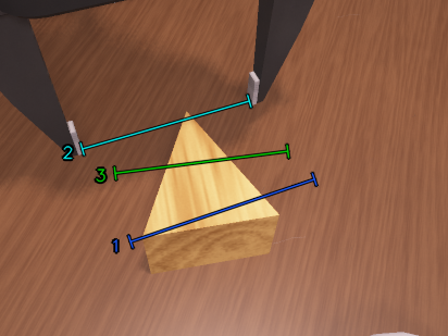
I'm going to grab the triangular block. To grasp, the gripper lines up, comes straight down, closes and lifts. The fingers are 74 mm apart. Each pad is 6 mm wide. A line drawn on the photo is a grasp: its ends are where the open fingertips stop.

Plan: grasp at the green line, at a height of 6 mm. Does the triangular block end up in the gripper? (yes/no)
yes
